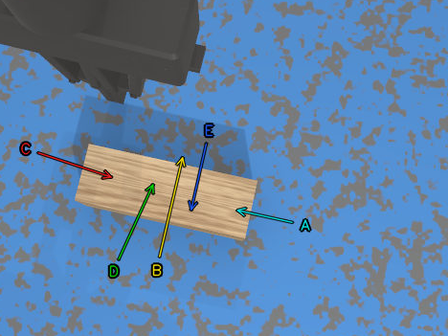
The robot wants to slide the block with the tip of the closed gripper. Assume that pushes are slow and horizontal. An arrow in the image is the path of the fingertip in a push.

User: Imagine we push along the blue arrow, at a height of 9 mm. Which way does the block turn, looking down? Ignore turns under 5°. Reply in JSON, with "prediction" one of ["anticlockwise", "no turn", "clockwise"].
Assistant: {"prediction": "clockwise"}

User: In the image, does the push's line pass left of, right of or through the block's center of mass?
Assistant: Right of it

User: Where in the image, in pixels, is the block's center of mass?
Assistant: (168, 194)

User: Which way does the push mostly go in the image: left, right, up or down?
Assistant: down

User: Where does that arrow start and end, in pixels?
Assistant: From (206, 143) to (191, 209)
